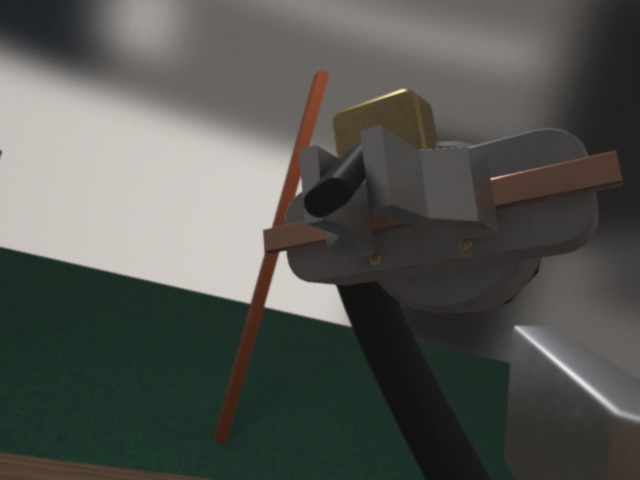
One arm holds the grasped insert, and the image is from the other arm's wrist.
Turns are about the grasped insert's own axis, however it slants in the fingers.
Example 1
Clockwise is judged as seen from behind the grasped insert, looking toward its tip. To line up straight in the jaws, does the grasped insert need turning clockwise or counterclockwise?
counterclockwise

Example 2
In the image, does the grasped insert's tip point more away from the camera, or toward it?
toward

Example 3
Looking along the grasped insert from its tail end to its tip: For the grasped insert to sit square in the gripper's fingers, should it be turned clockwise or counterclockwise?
counterclockwise

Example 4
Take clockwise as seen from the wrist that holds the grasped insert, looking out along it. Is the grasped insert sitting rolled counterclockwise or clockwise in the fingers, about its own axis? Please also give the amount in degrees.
17° clockwise

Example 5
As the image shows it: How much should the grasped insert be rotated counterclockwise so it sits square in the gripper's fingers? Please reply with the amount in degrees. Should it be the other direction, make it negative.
-17
